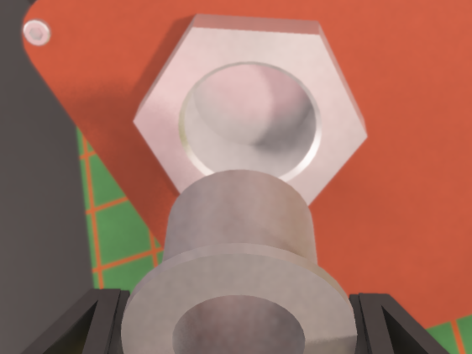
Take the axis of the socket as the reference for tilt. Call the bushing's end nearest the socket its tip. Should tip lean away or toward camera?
away

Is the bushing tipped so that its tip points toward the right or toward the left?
Its tip points toward the left.

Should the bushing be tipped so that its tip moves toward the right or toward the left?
Its tip should move toward the right.

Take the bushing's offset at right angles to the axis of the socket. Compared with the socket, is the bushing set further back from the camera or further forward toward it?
Further forward
